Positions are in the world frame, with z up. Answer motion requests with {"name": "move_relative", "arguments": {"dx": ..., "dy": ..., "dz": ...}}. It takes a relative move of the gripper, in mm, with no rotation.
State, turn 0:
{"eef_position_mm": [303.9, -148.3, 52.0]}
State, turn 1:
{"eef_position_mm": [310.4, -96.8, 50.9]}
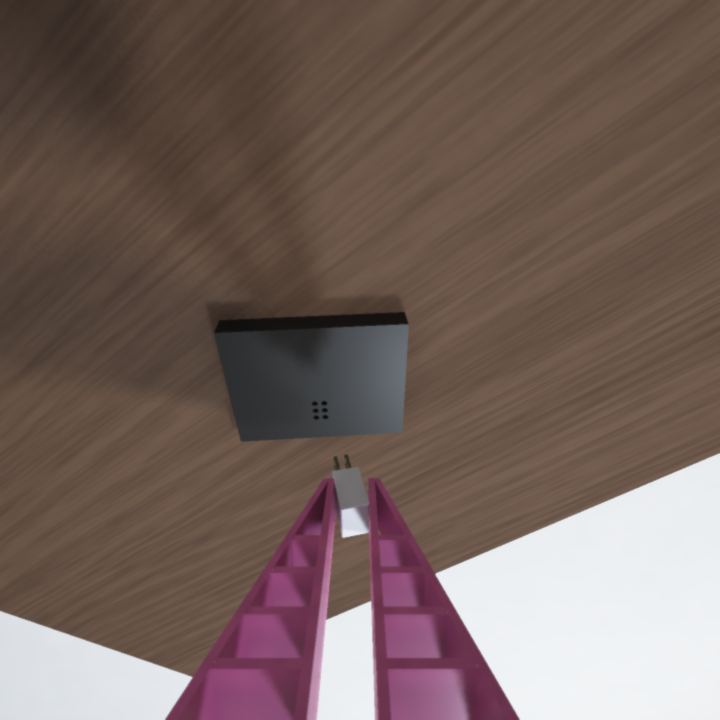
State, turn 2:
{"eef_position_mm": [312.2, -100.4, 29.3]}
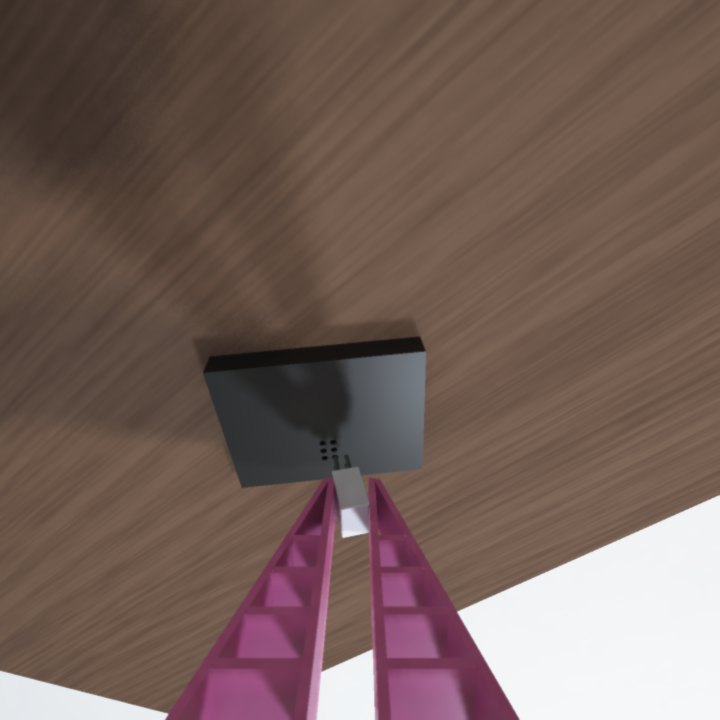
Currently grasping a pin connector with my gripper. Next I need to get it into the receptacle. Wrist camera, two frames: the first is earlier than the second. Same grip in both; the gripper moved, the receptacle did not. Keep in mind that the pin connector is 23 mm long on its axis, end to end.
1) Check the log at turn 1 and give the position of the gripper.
[310.4, -96.8, 50.9]
